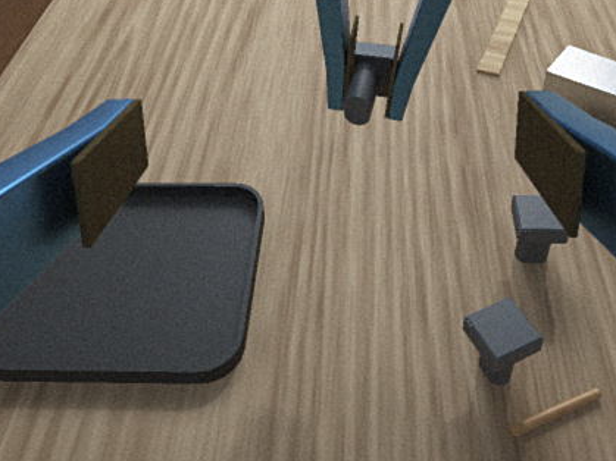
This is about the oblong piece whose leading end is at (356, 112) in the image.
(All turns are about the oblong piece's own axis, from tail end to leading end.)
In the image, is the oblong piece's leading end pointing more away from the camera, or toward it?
Toward
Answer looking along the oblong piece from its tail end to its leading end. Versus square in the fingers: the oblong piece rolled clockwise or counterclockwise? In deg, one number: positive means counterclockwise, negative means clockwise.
-7
